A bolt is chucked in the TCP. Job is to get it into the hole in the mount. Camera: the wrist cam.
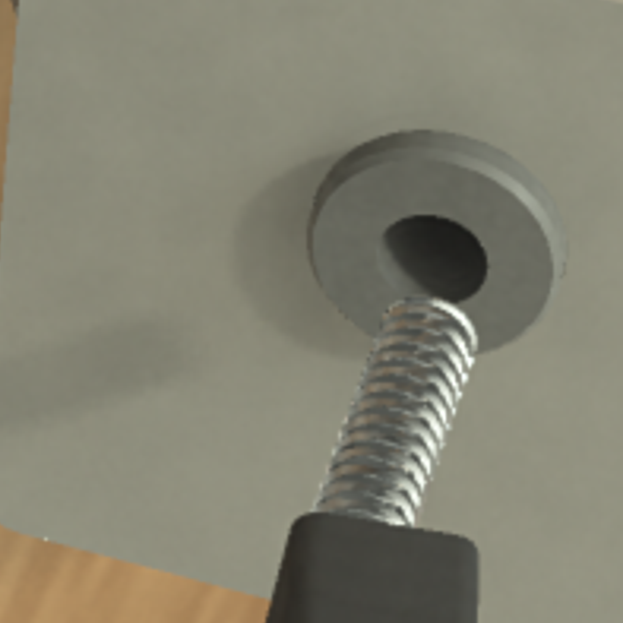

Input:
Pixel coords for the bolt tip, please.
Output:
[430, 331]
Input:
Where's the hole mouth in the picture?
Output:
[432, 260]
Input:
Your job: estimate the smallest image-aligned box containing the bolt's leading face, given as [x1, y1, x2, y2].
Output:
[383, 293, 477, 368]
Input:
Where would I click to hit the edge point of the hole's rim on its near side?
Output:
[444, 217]
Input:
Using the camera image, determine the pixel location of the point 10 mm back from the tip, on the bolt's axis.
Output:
[381, 470]
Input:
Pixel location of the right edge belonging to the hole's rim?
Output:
[486, 276]
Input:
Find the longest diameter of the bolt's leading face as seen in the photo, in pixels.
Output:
97 px
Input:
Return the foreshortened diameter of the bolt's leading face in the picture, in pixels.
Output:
72 px
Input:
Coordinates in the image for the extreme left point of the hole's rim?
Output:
[377, 245]
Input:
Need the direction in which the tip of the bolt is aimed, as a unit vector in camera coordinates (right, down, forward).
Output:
[0.26, -0.75, 0.61]
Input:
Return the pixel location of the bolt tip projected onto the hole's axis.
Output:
[417, 311]
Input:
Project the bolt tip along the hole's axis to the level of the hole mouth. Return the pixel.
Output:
[444, 280]
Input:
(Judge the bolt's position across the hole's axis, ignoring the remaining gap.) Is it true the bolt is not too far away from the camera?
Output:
No
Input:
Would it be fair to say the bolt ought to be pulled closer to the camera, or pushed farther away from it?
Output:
pulled
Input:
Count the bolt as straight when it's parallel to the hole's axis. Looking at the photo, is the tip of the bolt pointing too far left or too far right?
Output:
It's pointing too far right.
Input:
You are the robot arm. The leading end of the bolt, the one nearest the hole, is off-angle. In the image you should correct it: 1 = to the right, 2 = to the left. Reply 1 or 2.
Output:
2
